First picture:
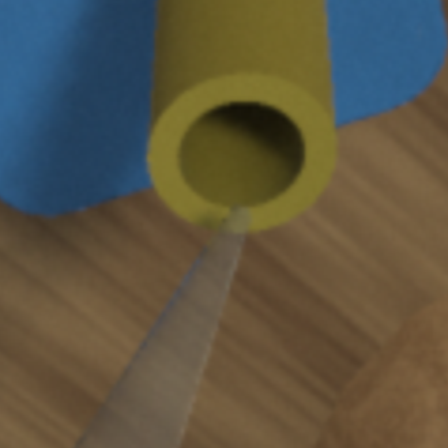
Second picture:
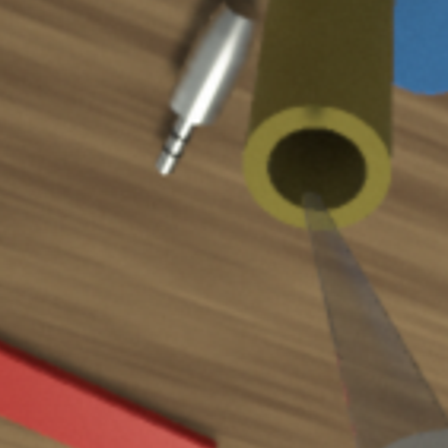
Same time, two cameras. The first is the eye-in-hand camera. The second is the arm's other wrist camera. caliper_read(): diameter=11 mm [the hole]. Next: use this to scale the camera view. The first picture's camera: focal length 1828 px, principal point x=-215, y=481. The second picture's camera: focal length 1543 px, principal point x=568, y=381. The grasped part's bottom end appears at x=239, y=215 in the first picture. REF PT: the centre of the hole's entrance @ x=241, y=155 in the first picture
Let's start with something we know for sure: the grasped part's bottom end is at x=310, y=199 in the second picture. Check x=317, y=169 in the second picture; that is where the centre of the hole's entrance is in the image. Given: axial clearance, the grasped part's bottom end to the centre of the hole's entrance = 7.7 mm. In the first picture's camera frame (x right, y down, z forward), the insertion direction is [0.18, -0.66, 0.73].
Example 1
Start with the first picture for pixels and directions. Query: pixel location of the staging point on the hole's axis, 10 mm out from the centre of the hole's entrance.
x=241, y=218

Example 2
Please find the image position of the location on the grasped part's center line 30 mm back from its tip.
x=139, y=425

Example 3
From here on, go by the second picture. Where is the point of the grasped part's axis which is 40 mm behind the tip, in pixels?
x=397, y=421

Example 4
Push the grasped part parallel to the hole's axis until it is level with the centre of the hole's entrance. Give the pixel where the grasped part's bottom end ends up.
x=314, y=160

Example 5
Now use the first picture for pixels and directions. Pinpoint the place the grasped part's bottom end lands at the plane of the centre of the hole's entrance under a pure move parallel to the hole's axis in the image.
x=239, y=167

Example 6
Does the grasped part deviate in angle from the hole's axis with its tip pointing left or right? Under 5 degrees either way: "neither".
Right

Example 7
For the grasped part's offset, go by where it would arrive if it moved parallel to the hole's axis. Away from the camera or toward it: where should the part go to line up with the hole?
Toward it

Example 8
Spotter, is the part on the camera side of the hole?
No

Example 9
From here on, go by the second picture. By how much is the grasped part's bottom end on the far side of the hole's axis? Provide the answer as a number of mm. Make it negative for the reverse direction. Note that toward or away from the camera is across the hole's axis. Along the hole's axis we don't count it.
-1.1

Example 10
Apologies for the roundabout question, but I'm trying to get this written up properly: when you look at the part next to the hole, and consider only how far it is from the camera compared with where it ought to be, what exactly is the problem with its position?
It's too close to the camera

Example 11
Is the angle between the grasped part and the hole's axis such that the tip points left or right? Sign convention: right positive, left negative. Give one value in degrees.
-13

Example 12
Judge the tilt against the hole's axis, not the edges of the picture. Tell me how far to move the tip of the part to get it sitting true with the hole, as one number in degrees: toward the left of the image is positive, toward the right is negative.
-13°
